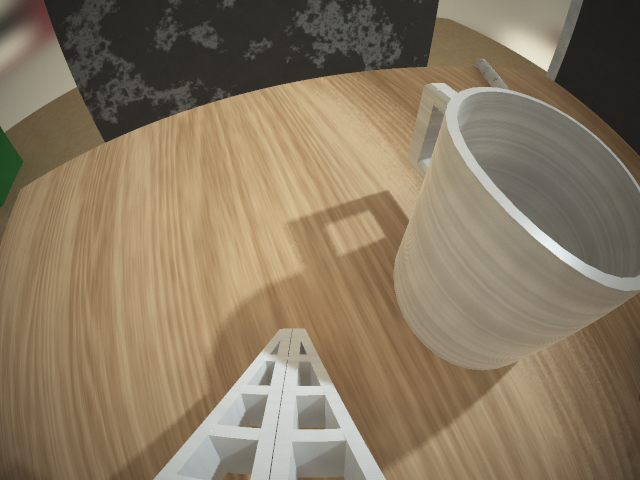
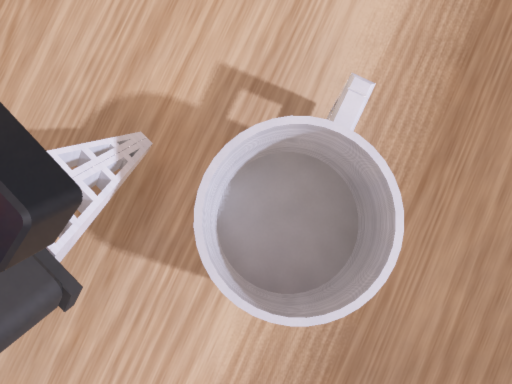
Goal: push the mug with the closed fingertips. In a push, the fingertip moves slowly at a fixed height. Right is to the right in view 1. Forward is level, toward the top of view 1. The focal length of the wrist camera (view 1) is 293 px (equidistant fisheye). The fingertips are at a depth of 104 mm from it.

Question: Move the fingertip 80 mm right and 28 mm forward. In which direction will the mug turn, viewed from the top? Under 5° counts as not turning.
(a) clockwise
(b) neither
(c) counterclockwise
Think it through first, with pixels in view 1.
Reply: The push goes from (293, 335) to (475, 265).
In view 1, it goes mostly right.
The center of mass is at (501, 235). Projected to the push's height, it's at (482, 259).
The push's line passes through the center of mass.
Pushing right, through the center of mass, slides it with almost no turn.
Answer: b
